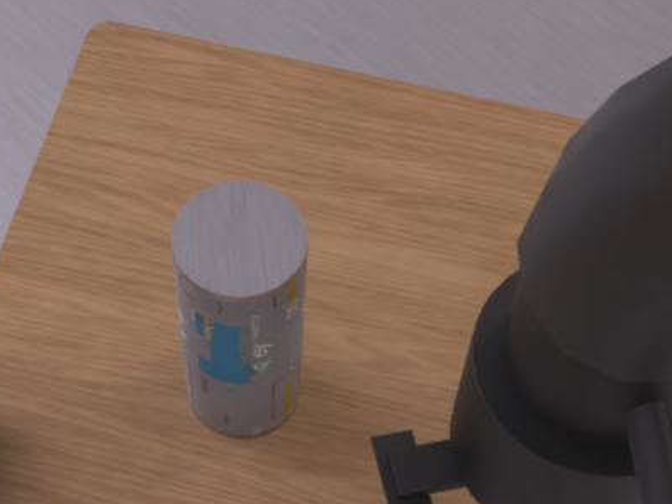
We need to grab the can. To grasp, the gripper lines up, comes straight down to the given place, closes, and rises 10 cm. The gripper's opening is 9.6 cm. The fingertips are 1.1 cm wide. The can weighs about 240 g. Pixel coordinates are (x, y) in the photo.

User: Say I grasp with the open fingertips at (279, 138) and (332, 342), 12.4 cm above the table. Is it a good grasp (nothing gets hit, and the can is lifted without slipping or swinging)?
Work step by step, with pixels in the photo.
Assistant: Way in: clear.
The fingers overlap it by 1.0 cm from their tips.
They meet a corner or a slope.
That's too steep for friction to hold.
Answer: No
